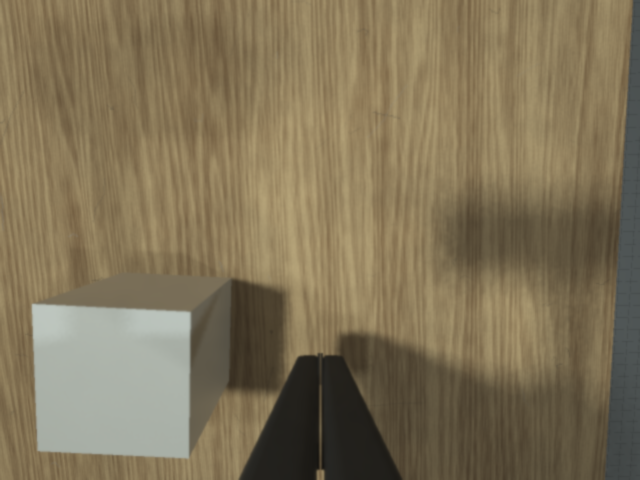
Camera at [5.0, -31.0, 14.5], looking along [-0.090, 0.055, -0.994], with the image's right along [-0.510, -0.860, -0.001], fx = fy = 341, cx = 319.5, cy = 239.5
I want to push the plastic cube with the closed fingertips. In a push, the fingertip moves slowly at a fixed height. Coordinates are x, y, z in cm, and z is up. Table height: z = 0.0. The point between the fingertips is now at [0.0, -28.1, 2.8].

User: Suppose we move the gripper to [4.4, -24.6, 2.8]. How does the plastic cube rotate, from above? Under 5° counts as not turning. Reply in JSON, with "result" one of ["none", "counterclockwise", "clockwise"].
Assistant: {"result": "counterclockwise"}

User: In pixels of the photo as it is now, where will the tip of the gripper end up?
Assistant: [173, 311]

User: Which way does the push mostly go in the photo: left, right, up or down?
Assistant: left

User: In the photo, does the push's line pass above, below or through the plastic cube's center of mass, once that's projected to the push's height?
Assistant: Above it

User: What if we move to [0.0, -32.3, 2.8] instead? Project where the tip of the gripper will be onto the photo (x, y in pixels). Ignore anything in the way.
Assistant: [423, 306]

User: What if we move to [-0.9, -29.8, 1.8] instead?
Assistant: [369, 350]

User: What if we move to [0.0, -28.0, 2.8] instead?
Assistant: [319, 365]
